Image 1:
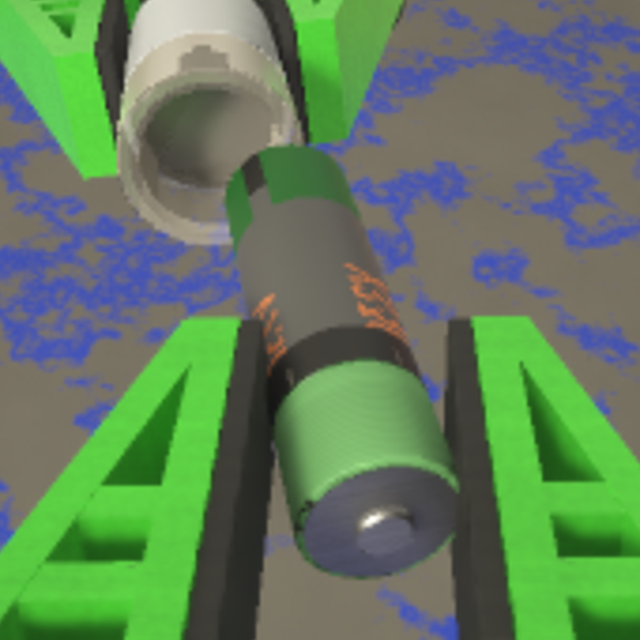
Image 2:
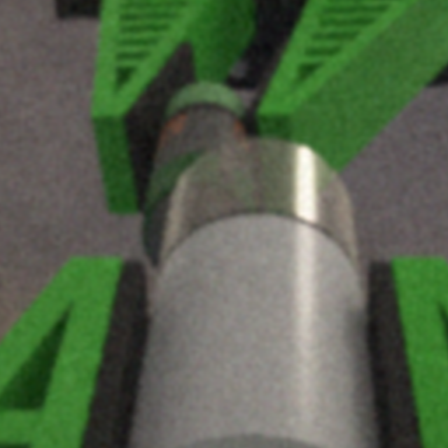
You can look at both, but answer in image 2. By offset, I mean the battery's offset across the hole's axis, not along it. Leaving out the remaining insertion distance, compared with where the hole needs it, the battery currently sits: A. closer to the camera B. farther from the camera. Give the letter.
B
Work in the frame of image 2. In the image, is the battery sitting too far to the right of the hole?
No
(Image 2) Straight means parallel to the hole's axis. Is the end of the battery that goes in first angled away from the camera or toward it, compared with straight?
toward
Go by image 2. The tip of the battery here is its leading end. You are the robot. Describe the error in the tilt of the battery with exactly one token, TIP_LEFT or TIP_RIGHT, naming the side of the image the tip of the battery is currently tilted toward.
TIP_RIGHT
